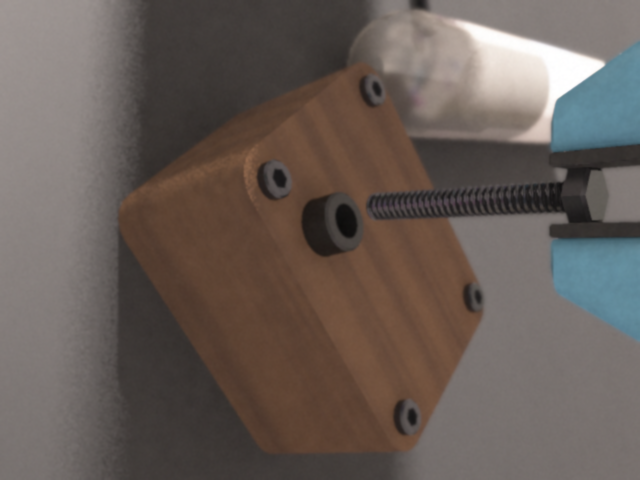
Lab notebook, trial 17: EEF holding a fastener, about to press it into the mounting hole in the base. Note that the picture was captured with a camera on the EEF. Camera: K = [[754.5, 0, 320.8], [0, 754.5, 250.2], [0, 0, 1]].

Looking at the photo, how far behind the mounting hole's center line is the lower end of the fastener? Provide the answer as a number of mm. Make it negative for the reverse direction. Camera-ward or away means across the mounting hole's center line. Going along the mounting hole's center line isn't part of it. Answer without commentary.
-3

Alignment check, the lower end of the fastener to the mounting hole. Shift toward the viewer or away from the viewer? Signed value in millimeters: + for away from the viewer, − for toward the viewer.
+3

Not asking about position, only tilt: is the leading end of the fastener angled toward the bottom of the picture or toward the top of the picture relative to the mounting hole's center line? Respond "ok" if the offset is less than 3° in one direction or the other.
up

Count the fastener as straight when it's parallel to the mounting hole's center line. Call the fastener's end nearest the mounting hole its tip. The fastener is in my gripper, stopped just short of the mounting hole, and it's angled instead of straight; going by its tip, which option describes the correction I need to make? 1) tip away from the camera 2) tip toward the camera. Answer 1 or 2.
2

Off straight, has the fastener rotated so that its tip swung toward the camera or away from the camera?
Away from the camera
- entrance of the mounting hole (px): [346, 220]
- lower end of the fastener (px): [374, 206]
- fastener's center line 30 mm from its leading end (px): [579, 196]
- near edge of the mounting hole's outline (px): [336, 223]
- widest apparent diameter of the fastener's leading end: 27 px
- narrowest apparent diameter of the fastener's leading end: 17 px
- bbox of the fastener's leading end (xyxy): [365, 193, 382, 220]
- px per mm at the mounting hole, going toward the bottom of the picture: 6.7
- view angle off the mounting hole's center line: 54°
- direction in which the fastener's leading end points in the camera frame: [-0.73, 0.00, 0.69]
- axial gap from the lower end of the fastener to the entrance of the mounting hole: 8 mm
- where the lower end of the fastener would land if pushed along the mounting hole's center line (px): [331, 218]
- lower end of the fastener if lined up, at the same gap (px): [388, 209]
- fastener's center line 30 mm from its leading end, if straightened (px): [582, 150]
